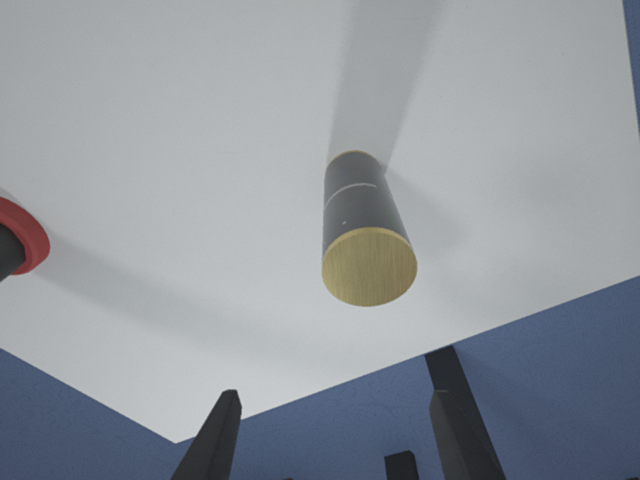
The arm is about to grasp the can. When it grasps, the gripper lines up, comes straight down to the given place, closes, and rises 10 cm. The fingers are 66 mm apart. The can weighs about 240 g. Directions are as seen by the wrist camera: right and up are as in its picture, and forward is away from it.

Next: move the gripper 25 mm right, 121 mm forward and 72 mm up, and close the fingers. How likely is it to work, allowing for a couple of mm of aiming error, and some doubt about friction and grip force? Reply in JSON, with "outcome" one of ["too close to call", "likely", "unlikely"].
{"outcome": "likely"}
